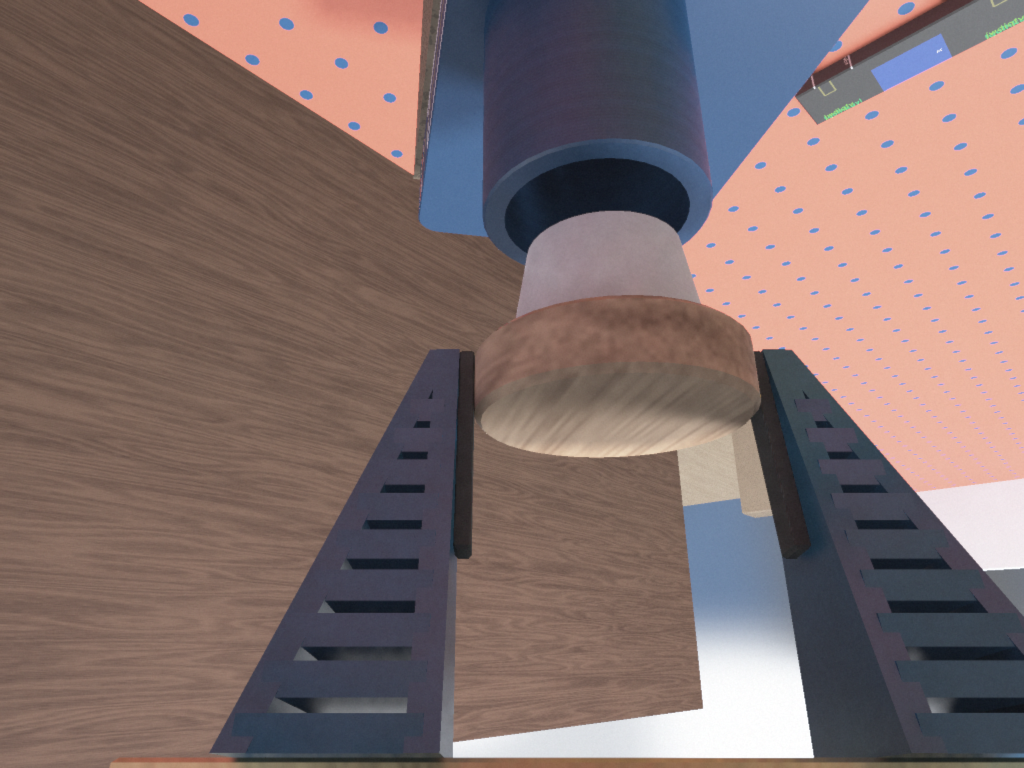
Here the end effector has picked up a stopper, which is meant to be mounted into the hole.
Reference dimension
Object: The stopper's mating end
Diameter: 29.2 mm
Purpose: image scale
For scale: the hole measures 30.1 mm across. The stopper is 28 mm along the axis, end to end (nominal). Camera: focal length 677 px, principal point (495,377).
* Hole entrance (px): (595,219)
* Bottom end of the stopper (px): (603,256)
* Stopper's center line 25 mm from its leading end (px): (612,401)
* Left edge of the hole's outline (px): (505,228)

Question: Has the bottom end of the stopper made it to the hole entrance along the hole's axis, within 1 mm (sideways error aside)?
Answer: No
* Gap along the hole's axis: 7 mm
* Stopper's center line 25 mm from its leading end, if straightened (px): (612,401)
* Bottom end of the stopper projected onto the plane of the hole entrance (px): (600,220)

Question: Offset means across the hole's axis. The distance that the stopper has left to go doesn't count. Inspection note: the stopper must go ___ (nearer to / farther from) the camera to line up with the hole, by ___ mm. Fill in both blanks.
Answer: Nearer to, 1 mm

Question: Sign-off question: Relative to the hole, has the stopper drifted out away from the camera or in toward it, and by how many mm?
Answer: Out away from the camera, 1 mm

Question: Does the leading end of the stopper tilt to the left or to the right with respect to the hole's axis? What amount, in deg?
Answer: 0°
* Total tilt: 0°
